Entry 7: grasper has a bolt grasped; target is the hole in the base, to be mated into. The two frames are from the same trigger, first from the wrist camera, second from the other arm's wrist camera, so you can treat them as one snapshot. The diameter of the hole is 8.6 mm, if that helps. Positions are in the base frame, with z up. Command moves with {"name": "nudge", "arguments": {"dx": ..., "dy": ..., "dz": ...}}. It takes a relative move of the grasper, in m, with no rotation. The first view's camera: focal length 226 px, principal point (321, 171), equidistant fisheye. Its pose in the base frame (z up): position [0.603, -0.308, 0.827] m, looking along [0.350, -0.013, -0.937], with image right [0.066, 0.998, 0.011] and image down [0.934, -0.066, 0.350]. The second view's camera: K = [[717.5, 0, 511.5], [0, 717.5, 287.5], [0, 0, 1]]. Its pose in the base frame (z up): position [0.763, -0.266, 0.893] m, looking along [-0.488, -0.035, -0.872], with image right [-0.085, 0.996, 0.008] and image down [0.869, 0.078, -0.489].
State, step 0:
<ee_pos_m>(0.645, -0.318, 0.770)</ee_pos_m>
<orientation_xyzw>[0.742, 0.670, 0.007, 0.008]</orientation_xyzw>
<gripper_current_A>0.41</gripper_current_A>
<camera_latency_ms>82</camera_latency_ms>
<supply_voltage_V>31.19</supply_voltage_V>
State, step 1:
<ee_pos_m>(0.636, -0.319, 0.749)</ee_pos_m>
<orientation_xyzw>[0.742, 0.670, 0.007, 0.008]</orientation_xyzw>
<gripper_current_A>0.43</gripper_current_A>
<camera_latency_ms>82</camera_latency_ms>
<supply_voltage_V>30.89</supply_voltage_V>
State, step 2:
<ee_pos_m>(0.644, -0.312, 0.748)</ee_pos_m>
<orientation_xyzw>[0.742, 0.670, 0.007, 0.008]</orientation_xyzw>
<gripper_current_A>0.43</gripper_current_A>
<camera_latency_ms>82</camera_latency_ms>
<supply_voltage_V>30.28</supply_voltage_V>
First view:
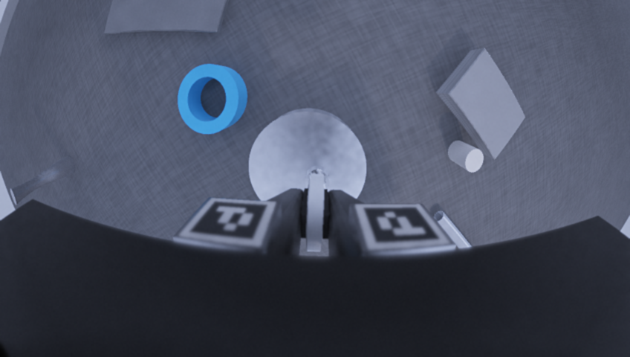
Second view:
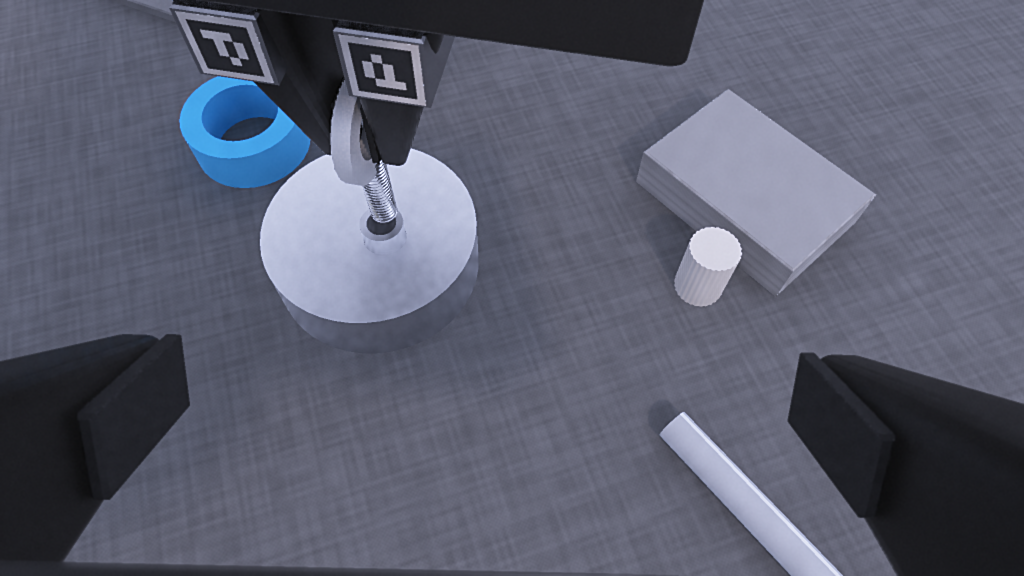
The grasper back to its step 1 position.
{"name": "nudge", "arguments": {"dx": -0.008, "dy": -0.007, "dz": 0.001}}
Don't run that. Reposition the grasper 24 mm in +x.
{"name": "nudge", "arguments": {"dx": 0.024, "dy": 0.000, "dz": 0.000}}
